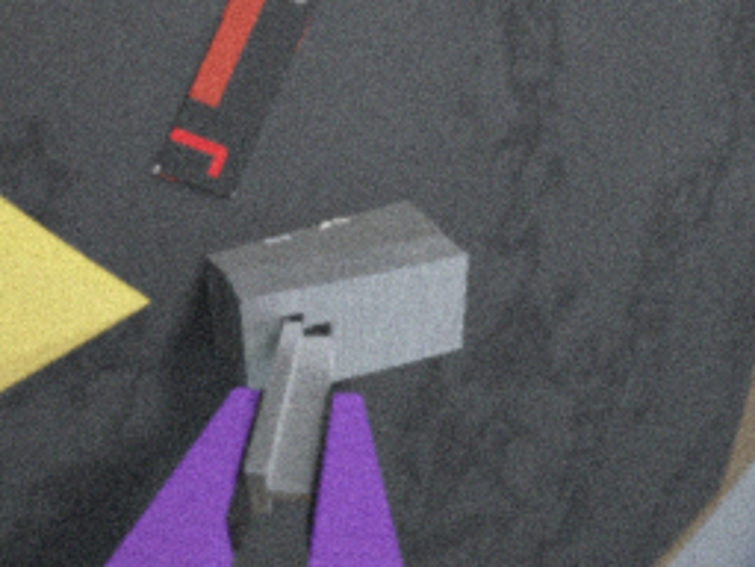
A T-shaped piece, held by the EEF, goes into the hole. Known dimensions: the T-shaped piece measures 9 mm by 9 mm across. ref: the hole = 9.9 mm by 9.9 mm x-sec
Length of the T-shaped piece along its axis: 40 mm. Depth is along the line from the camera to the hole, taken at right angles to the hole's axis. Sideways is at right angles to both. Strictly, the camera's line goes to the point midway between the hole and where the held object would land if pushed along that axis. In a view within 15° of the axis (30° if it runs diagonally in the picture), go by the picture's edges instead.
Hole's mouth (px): (306, 336)
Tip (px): (310, 341)
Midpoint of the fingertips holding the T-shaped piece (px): (299, 405)
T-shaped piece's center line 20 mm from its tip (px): (296, 408)
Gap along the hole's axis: 0.20 cm
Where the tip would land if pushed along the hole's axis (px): (307, 336)
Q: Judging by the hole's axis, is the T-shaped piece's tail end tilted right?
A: No
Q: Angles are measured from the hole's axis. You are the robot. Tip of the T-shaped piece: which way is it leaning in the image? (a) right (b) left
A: a
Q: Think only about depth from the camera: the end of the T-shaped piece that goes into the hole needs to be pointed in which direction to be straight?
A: Toward the camera
